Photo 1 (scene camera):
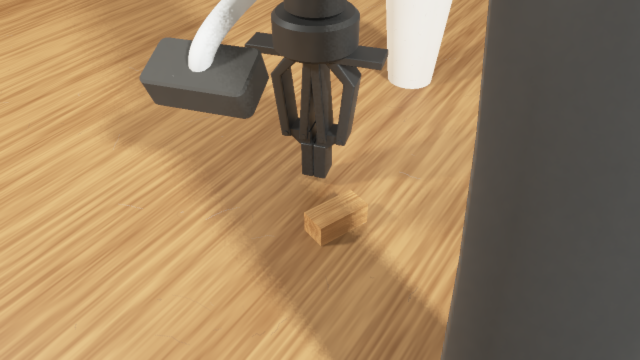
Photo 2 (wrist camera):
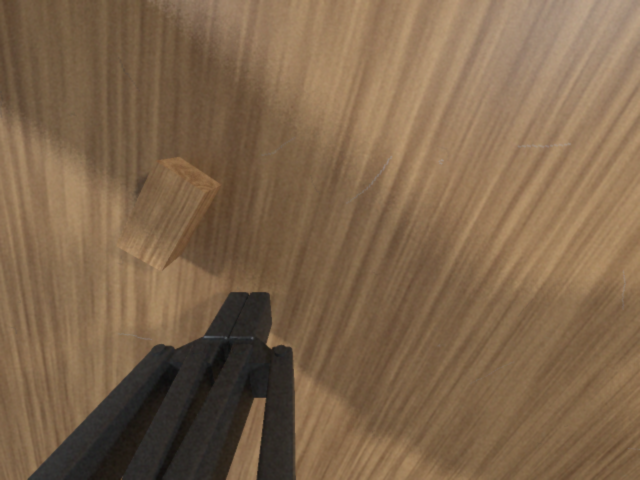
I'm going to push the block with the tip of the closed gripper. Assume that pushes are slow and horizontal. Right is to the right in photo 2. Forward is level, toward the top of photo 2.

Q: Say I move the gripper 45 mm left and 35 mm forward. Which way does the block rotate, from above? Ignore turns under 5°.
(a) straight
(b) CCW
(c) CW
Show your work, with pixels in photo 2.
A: The push goes from (251, 308) to (150, 246).
In photo 2, it goes mostly left.
The center of mass is at (170, 214).
The push's line passes below the center of mass.
Pushing left, below the center of mass, turns it clockwise.
Answer: c
